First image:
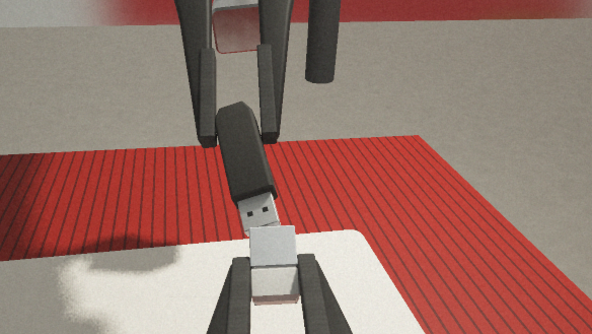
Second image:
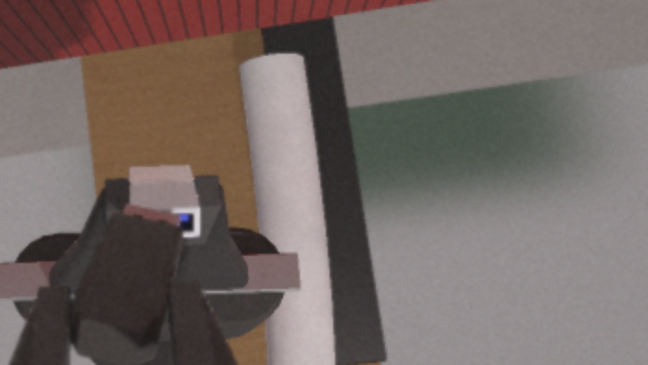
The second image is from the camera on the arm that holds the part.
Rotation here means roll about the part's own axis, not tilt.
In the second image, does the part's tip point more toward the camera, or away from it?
Away

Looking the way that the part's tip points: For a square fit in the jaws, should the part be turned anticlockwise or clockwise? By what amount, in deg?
11° anticlockwise

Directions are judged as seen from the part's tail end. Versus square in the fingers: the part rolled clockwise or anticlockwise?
Clockwise

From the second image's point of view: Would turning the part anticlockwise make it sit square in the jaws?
Yes

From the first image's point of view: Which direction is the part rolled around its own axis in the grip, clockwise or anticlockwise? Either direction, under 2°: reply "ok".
Anticlockwise
